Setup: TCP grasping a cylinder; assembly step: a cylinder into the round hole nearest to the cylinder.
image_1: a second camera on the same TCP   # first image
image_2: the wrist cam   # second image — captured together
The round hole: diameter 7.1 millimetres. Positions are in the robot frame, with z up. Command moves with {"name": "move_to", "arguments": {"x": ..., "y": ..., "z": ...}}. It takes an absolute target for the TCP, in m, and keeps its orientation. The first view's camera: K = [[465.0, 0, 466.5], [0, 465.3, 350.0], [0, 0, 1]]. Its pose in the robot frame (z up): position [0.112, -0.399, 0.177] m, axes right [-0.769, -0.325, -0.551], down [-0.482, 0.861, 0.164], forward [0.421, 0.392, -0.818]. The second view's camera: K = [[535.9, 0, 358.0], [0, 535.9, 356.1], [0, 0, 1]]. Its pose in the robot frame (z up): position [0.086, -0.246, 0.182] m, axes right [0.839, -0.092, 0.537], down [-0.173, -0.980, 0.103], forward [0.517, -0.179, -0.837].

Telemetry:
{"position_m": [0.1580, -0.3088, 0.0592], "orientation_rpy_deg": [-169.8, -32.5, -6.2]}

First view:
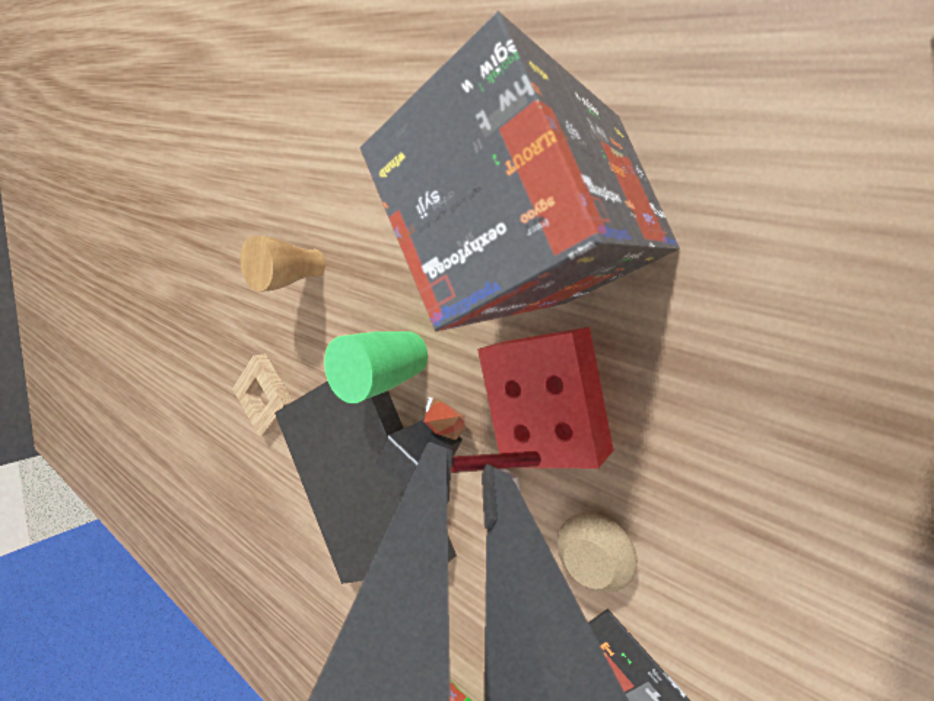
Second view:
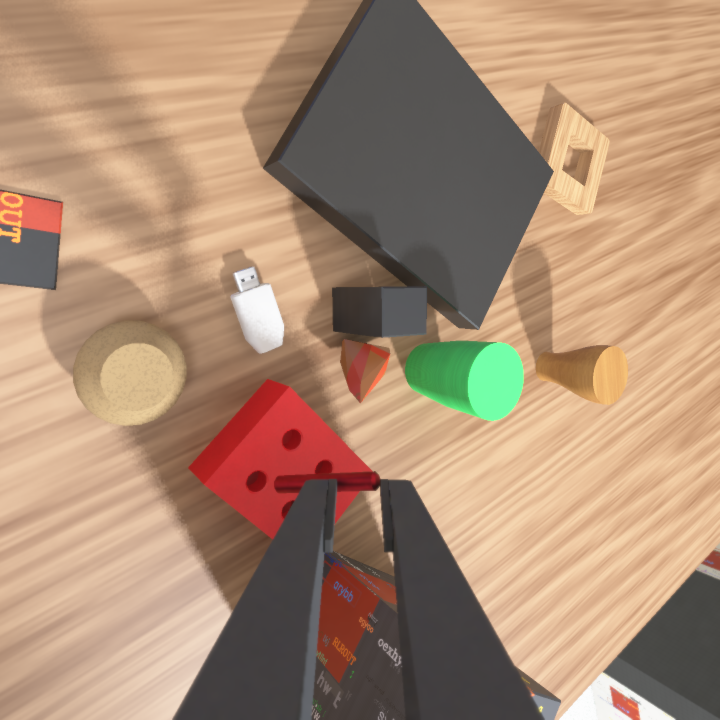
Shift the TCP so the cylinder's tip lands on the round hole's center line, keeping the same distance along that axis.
{"name": "move_to", "arguments": {"x": 0.1580, "y": -0.3136, "z": 0.0592}}
